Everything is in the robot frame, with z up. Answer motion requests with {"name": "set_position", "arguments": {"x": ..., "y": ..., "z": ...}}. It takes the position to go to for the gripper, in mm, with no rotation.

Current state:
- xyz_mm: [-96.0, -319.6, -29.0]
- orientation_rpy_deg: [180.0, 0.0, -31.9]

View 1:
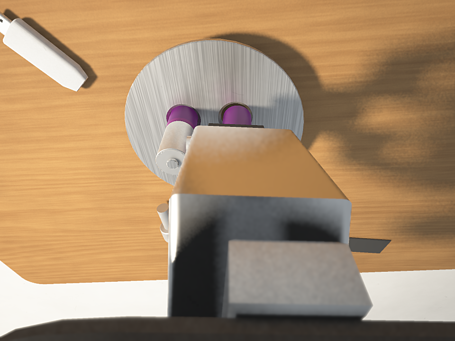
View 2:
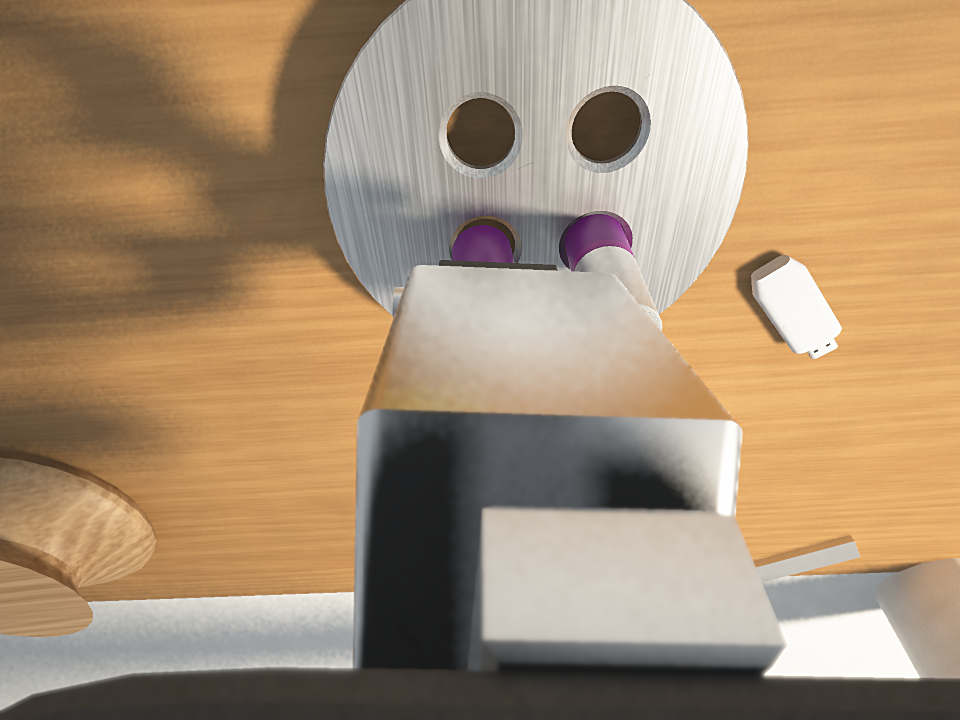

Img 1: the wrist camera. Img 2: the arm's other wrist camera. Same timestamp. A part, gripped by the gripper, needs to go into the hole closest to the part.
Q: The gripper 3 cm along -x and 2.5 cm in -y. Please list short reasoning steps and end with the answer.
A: Now at [-96.0, -319.6, -29.0]
Move by [-30.0, -25.0, 0.0]
x: -96.0 - 30.0 = -126.0
y: -319.6 - 25.0 = -344.6
z: -29.0 + 0.0 = -29.0
So: {"name": "set_position", "arguments": {"x": -126.0, "y": -344.6, "z": -29.0}}
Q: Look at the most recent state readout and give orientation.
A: [180.0, 0.0, -31.9]
